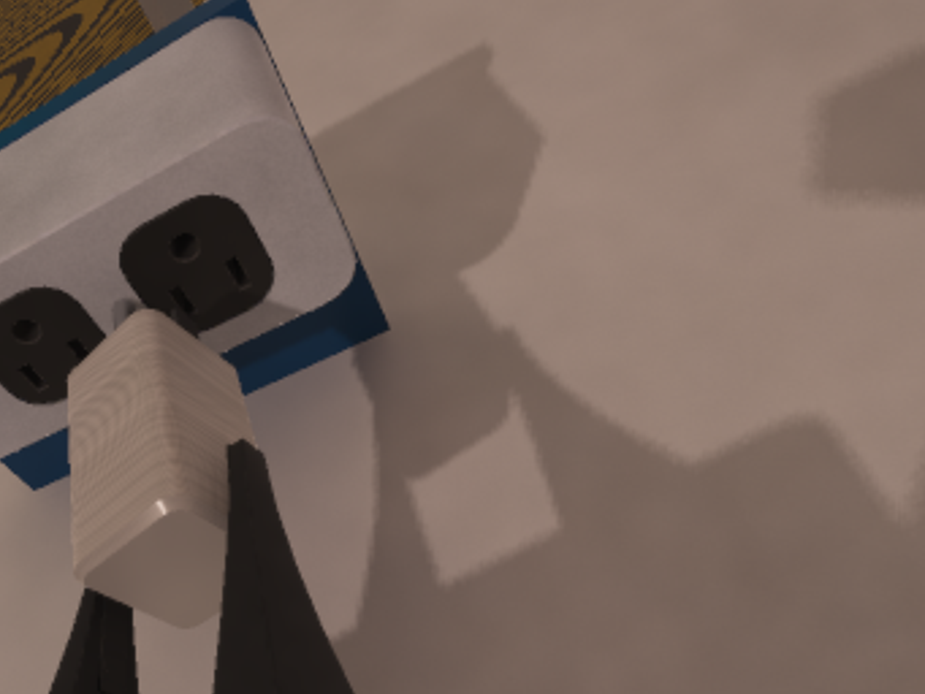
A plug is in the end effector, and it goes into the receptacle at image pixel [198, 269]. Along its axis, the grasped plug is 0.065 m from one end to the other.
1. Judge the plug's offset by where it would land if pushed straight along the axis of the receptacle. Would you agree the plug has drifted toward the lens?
No
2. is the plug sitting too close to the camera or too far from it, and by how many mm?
too far from the camera, 11 mm
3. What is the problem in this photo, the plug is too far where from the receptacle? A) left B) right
A
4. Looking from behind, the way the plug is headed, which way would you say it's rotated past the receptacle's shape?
Counterclockwise.
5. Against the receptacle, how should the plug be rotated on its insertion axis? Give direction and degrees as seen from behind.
Clockwise 16°
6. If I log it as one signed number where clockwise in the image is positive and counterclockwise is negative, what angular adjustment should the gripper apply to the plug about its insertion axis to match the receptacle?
16°
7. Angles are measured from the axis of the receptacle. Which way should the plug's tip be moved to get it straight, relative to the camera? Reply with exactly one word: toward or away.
toward
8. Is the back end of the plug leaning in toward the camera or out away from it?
toward
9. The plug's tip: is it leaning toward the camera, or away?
away
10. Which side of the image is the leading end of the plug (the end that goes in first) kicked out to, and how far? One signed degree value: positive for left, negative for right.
2°
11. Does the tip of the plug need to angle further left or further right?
Further right
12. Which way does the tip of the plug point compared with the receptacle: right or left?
Left
